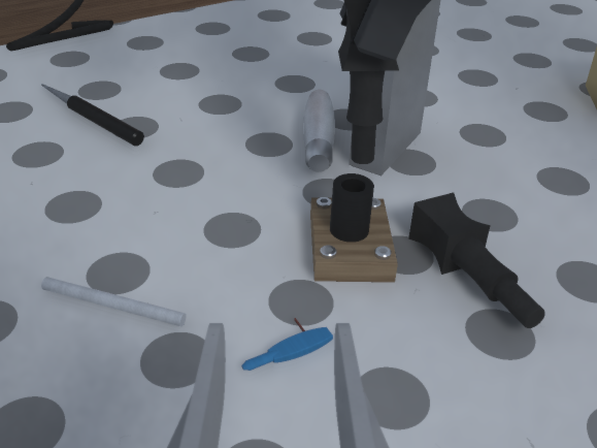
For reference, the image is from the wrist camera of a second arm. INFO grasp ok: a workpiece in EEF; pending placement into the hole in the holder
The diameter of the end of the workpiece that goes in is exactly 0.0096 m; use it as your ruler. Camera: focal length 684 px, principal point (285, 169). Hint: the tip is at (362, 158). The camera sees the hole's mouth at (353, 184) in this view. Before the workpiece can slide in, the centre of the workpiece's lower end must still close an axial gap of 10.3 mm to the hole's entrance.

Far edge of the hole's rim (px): (354, 178)
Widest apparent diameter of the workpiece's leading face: 22 px
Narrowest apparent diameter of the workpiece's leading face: 11 px
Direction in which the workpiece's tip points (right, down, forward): [0.01, 0.86, 0.51]
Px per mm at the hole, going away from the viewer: 1.4
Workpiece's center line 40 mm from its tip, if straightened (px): (371, 69)
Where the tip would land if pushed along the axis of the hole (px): (360, 179)
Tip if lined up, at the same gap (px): (355, 163)

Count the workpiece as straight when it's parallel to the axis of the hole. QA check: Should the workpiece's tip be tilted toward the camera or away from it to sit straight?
The tip should be tilted 2° away from the camera.

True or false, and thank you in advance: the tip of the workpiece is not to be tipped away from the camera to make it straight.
False

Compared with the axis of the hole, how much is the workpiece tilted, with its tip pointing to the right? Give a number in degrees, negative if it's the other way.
2

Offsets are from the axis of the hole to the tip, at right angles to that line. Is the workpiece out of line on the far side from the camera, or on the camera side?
On the far side from the camera, 4.2 mm.

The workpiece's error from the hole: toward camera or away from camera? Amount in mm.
Away from camera, 4.2 mm.
